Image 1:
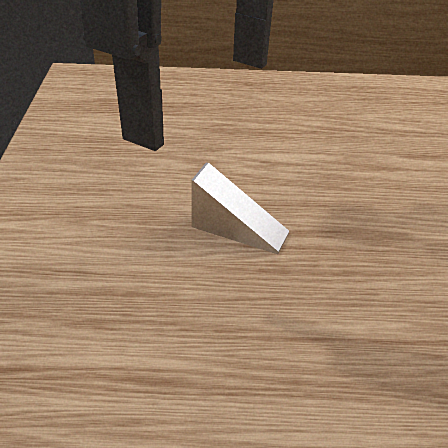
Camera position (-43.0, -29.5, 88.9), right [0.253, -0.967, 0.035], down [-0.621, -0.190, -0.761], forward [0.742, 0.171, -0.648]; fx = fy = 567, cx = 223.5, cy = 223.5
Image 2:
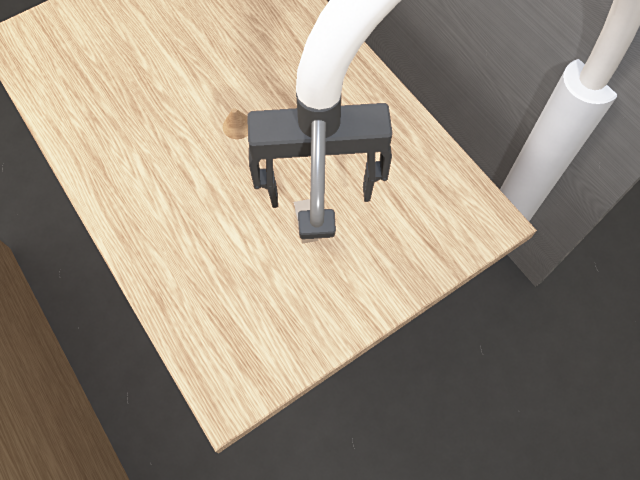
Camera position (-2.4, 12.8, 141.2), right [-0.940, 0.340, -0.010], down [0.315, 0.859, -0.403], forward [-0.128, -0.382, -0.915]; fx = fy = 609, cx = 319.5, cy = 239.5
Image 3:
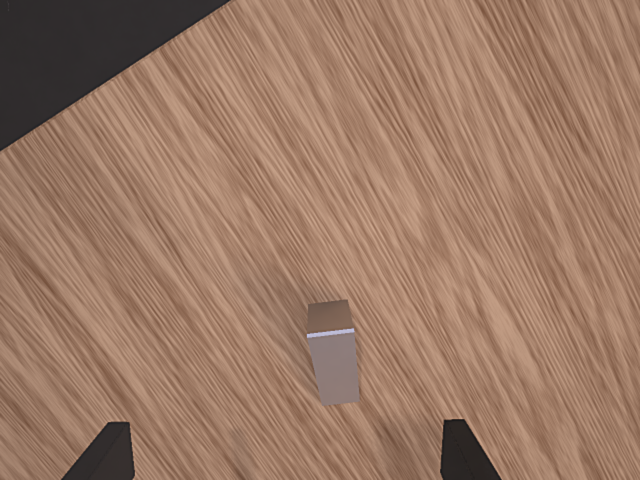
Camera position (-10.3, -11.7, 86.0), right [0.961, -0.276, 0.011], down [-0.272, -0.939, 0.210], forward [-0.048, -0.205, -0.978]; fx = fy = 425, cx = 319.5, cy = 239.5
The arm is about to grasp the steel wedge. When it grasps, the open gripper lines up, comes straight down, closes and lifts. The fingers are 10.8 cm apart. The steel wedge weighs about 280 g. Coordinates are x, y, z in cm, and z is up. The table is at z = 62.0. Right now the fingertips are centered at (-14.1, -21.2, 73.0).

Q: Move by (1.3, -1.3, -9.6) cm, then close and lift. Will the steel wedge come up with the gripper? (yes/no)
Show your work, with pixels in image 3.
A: Open fingertips: (232, 346) and (420, 345)
Their height above the table: 1.4 cm
Way in: clear.
The fingers overlap it by 2.3 cm from their tips.
Width at the pads: 2.4 cm
Once gripped, the pads press on it head-on.
Weight: about 280 g
Center of mass: (333, 349), 0.3 cm horizontally from the middle of where it's gripped
The pads can hold that.
Answer: yes

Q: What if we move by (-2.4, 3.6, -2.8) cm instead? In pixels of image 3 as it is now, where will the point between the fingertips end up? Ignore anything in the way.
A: (207, 337)

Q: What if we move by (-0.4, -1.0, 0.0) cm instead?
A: (285, 473)

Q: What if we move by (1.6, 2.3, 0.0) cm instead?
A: (312, 377)
